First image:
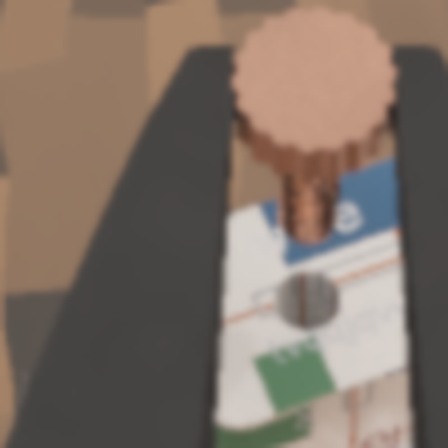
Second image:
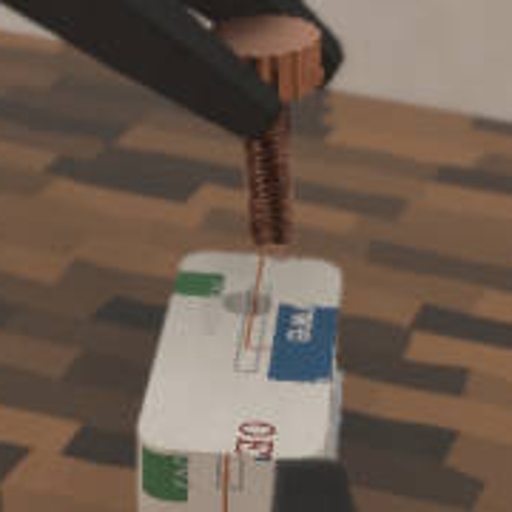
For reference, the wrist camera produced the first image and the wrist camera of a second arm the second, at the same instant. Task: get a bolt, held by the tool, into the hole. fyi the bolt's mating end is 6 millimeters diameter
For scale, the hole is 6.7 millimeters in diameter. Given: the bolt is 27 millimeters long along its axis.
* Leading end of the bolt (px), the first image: [307, 218]
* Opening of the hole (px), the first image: [307, 300]
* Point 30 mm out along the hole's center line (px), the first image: [306, 133]
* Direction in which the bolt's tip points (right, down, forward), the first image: [-0.02, 0.60, 0.80]
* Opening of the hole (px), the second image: [248, 303]
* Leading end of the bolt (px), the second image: [271, 239]
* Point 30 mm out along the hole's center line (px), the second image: [255, 89]
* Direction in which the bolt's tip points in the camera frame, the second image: [0.02, 0.82, 0.57]
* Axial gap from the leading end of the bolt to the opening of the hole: 10.3 mm
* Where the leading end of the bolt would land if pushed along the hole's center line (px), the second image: [269, 309]
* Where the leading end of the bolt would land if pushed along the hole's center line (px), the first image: [308, 271]

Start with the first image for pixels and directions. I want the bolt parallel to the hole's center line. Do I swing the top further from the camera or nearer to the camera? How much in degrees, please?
5 degrees further

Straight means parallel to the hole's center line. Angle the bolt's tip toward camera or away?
toward

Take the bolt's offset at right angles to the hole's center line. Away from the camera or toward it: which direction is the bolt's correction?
Toward the camera.

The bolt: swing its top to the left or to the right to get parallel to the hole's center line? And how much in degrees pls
1 degree left

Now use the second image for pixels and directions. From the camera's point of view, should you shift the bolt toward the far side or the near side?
The far side

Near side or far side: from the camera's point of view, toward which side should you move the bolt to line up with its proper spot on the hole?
Far side
